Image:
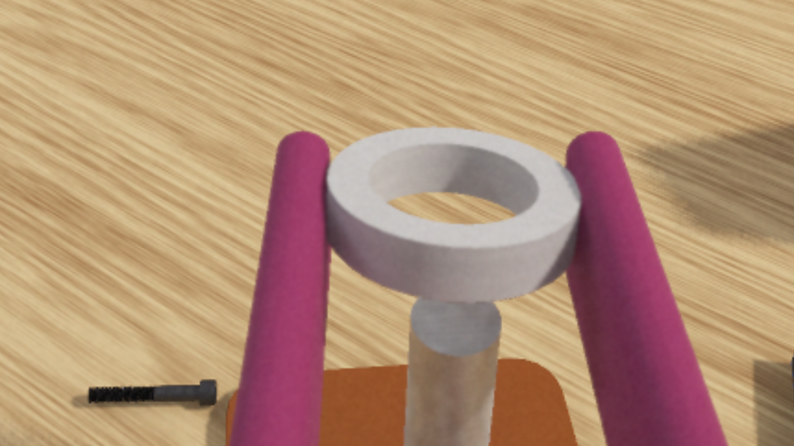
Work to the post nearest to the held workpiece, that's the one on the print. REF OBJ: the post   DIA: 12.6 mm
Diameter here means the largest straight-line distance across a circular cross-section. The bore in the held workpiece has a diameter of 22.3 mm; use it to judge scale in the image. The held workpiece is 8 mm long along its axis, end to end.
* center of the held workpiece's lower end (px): (449, 232)
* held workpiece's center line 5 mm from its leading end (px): (452, 198)
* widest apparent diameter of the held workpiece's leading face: 250 px
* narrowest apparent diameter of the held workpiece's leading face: 126 px
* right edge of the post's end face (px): (501, 323)
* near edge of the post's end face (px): (453, 355)
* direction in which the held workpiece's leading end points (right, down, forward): [-0.06, 0.96, 0.28]
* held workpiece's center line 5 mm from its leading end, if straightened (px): (451, 204)
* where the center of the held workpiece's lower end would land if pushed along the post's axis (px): (443, 313)
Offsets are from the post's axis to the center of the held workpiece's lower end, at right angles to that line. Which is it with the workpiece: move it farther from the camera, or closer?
Move it closer to the camera, 0.8 mm.
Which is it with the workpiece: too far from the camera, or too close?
Too far from the camera, 0.8 mm.
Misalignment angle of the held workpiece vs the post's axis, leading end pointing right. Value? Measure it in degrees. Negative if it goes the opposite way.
-1
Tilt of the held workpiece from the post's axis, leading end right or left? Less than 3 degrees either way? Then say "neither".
neither
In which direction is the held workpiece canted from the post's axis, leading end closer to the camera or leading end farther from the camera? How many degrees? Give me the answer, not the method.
closer, 14 degrees
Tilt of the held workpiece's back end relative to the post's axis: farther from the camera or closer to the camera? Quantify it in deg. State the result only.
farther, 14 degrees
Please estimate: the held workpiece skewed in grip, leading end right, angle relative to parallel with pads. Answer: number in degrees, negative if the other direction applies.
-3
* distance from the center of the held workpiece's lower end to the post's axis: 1.9 mm
